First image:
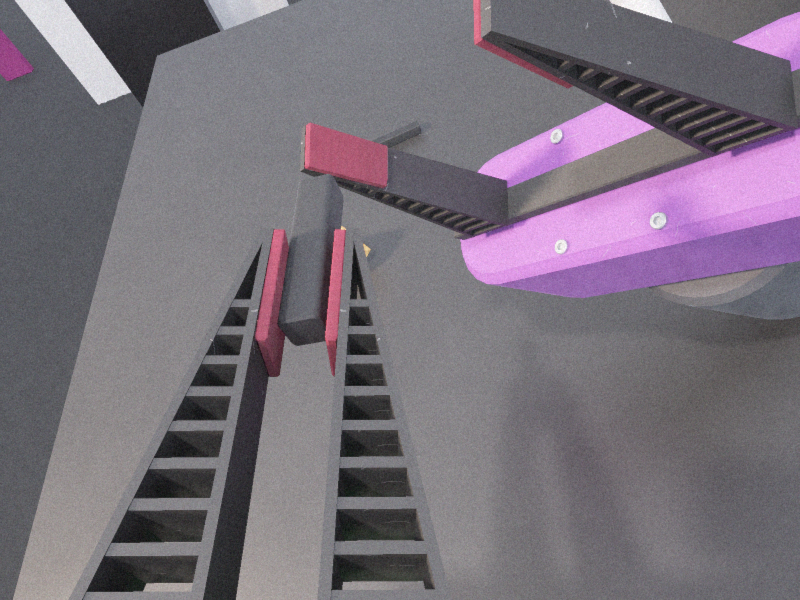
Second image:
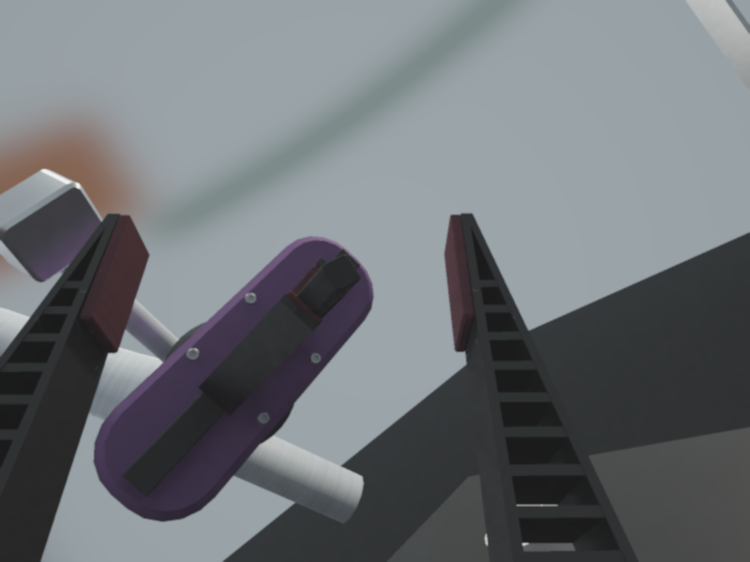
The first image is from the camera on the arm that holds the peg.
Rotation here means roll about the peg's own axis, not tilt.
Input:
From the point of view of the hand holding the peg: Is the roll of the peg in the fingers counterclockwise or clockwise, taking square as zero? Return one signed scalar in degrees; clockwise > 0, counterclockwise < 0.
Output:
-17
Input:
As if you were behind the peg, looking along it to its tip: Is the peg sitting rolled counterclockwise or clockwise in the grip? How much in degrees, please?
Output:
Counterclockwise, 17°
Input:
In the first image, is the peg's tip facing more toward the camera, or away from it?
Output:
Away
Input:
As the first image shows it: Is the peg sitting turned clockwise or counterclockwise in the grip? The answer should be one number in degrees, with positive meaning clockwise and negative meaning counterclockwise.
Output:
-17
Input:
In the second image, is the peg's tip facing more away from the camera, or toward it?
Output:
Toward
